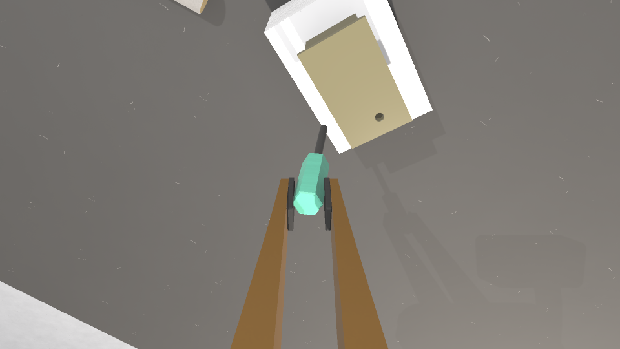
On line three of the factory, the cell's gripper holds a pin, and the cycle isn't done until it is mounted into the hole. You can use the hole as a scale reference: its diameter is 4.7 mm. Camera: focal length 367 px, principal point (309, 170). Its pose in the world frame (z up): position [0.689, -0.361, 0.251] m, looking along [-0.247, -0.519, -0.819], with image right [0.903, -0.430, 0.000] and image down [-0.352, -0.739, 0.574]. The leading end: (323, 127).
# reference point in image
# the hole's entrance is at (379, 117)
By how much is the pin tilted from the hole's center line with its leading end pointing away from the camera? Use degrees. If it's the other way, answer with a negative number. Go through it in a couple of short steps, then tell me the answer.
Leading end at (323, 127)
50 mm back along its center line: (313, 176)
If it were straight, that would be at (327, 183)
The difference has a component of 8.6 px closer to the camera
At about 1.88 px/mm, that's 8.6 / 1.88 = 4.6 mm
Its tail end leans asin(4.6 / 50) = 5° that way, so its leading end points farther from the camera
=> 5

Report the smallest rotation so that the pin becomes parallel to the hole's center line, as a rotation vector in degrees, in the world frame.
[6, 5, 0]

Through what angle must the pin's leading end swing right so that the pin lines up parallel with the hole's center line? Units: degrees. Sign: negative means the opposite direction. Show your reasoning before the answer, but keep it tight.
Leading end at (323, 127)
50 mm back along its center line: (313, 176)
If it were straight, that would be at (327, 183)
The difference has a component of 12.4 px left
At about 2.3 px/mm, that's 12.4 / 2.3 = 5.4 mm
Its tail end leans asin(5.4 / 50) = 6° that way, so its leading end points right
=> -6

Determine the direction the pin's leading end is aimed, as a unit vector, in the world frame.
[0.09, -0.11, -0.99]

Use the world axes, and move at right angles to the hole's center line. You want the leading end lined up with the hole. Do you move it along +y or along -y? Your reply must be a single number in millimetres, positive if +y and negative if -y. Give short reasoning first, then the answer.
Move right ≈ 30.5 mm, along [0.98, -0.20, 0.00]
Move farther from the camera ≈ 1.6 mm, along [-0.20, -0.98, 0.00]
y: 30.5 × -0.2 + 1.6 × -0.98 = -7.7 mm
=> -7.7
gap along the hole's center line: 1.6 mm
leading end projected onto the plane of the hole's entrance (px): (323, 126)
